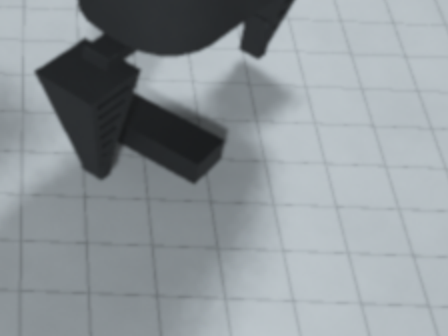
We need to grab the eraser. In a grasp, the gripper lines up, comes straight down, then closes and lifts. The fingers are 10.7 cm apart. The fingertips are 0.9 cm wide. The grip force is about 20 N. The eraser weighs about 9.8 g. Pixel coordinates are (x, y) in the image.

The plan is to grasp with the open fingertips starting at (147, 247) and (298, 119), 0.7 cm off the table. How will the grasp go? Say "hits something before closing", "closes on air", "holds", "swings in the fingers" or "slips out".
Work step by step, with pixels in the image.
Way in: clear.
Between the pads: nothing. They close 0.7 cm to the side of it.
Answer: closes on air
